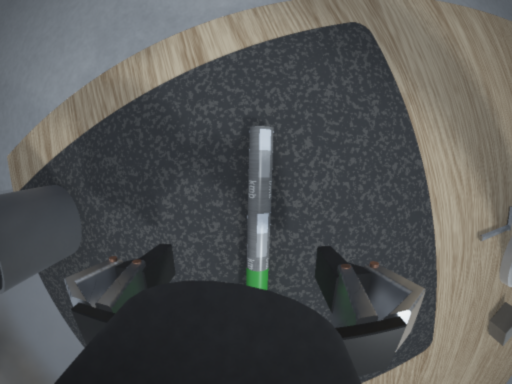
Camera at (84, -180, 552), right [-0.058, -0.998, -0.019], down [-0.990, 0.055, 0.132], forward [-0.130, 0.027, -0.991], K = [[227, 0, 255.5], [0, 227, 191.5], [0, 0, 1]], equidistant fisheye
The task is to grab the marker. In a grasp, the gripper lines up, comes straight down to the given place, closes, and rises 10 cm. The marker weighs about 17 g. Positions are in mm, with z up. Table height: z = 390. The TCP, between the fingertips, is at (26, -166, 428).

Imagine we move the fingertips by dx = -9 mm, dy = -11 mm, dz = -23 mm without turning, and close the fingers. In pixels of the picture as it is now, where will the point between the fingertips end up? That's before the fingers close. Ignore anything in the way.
(262, 260)

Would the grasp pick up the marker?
No
